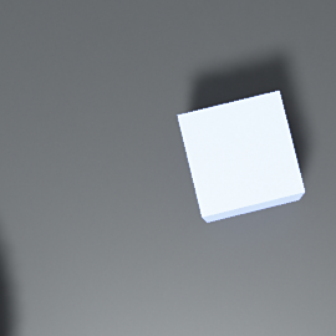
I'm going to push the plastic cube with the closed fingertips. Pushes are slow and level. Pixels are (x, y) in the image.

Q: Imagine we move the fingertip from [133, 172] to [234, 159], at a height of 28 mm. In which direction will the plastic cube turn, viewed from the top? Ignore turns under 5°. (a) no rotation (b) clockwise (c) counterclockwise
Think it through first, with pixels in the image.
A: In the image, it goes mostly right.
The center of mass is at [241, 159].
The push's line passes through the center of mass.
Pushing right, through the center of mass, slides it with almost no turn.
Answer: a
